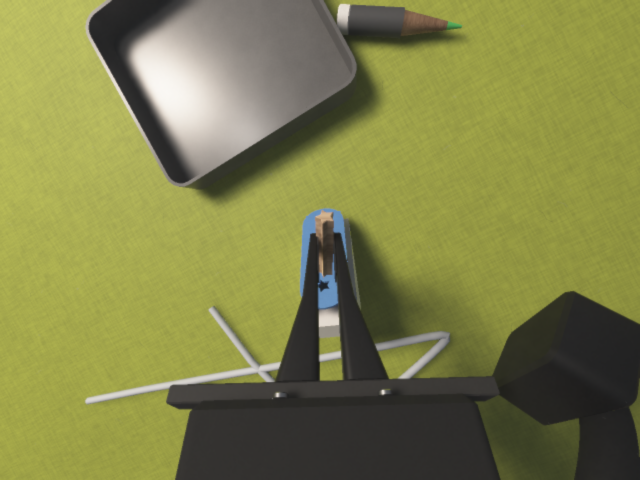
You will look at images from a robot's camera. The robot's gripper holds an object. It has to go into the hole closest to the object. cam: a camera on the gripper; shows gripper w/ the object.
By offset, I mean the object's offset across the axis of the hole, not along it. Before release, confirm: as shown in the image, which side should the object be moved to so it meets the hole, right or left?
Left
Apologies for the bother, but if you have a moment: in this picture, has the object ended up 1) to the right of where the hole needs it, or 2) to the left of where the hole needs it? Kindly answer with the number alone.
1
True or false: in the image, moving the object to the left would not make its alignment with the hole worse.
True
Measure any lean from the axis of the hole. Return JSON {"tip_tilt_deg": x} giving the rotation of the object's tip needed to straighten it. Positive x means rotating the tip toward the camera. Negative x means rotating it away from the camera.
{"tip_tilt_deg": 7}
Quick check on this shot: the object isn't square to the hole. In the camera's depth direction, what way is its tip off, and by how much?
Away from the camera, 7°
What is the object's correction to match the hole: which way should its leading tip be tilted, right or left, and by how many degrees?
Right, 9 degrees
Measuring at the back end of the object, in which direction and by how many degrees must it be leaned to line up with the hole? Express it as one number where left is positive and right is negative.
+9°
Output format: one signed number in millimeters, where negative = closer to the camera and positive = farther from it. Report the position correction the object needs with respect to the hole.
4
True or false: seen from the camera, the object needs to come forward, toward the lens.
False
